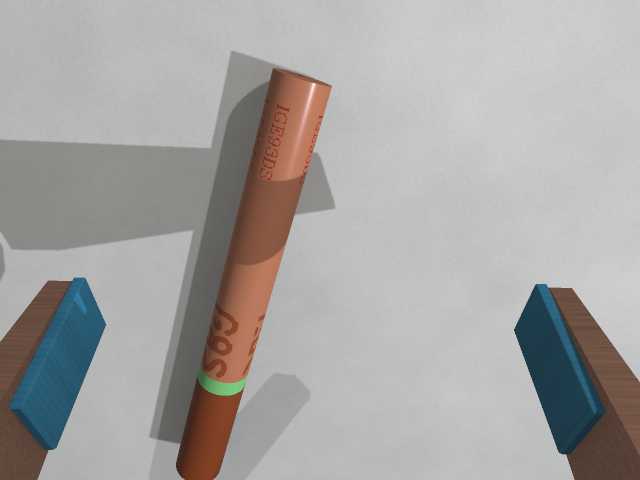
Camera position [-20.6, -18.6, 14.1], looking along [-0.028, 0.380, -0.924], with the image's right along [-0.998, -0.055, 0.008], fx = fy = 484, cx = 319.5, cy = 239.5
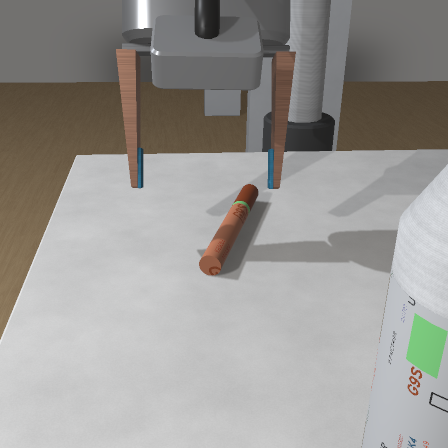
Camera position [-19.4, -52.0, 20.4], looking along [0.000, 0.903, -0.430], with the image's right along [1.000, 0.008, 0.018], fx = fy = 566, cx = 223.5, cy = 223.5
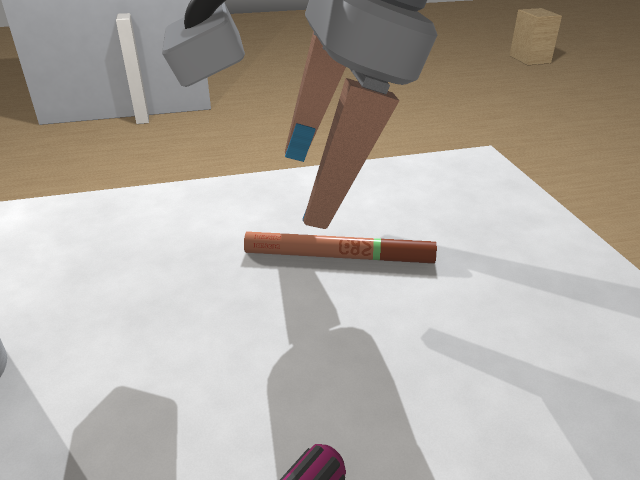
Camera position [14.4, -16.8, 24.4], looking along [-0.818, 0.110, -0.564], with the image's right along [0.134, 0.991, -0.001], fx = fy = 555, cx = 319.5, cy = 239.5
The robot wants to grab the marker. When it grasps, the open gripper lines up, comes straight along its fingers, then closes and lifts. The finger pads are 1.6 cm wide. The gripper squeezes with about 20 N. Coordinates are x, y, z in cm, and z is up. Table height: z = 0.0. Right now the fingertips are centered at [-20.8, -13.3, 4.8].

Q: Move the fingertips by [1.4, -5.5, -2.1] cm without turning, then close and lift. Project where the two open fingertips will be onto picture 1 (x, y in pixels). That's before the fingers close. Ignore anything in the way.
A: [42, 24] and [477, 33]

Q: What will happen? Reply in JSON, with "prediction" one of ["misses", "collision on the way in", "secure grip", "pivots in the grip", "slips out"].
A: {"prediction": "misses"}

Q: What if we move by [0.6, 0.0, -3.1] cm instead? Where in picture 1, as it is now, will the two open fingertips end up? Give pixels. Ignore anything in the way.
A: [120, 244] and [456, 249]

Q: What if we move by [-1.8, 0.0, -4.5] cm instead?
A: [220, 229] and [523, 234]

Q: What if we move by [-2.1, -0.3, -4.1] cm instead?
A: [224, 225] and [539, 230]

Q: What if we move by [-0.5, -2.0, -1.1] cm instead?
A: [132, 196] and [546, 203]
